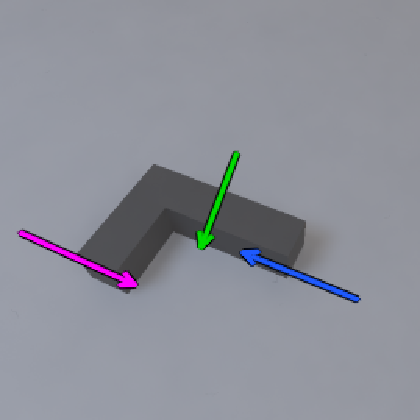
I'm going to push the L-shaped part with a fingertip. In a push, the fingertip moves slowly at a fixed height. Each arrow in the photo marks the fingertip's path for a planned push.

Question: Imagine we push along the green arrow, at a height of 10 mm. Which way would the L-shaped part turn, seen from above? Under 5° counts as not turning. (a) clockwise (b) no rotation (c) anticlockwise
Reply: a
